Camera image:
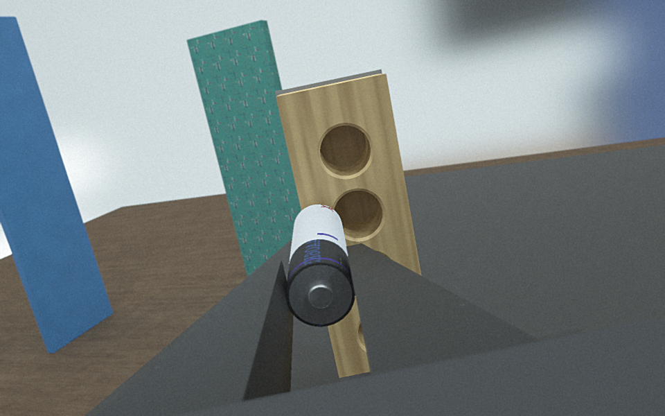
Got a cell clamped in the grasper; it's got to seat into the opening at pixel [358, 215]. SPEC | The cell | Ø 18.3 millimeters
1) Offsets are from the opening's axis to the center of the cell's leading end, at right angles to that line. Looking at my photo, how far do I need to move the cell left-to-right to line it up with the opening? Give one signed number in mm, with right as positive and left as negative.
+15.9 mm
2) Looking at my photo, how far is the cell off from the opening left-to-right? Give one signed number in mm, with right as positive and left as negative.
-15.9 mm
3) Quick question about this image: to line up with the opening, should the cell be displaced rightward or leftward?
It should be displaced rightward.
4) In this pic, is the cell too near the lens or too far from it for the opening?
Too far
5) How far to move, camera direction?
1.3 mm toward the camera.
